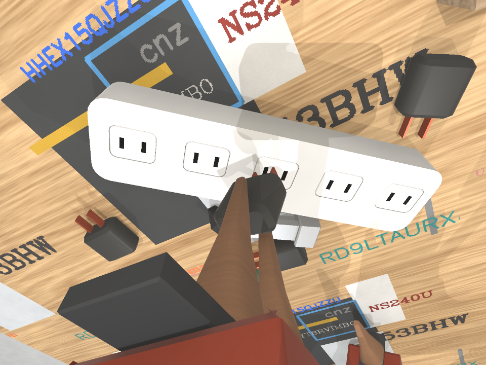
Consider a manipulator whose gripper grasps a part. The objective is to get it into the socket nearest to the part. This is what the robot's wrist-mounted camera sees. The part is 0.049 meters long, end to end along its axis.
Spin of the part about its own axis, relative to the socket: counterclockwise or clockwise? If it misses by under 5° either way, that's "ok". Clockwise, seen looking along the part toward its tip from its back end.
counterclockwise
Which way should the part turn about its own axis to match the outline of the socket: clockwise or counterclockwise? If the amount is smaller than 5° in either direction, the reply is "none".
clockwise
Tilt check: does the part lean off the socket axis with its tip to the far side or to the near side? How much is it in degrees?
far side, 5°
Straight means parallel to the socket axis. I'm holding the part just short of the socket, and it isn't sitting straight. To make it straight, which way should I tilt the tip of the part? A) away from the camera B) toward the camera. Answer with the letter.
B
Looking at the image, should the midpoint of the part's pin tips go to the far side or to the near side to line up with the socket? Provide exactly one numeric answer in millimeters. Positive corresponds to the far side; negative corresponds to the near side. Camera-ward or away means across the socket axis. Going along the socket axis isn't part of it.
2.7
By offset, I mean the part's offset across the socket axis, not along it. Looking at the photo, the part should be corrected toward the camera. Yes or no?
No
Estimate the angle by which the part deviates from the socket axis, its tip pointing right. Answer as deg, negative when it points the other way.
17
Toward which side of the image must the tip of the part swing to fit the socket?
Left
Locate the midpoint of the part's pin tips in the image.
[266, 173]
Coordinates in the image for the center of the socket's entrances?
[274, 173]
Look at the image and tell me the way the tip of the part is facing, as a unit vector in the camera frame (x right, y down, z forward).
[0.31, -0.54, 0.78]
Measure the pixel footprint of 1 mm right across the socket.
1.6
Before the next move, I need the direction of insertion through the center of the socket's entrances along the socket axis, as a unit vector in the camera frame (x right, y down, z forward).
[0.00, -0.60, 0.80]
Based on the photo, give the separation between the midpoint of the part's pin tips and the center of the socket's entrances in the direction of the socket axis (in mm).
2.3 mm
